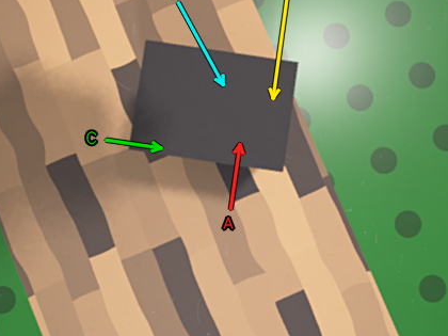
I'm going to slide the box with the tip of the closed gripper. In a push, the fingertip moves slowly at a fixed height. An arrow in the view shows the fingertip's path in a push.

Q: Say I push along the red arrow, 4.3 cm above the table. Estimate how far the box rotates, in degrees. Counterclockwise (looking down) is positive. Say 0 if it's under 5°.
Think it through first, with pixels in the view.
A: The push goes from (230, 208) to (240, 144).
In the view, it goes mostly up.
The center of mass is at (214, 112).
The push's line passes right of the center of mass.
Pushing up, right of the center of mass, turns it counterclockwise.
Answer: 10
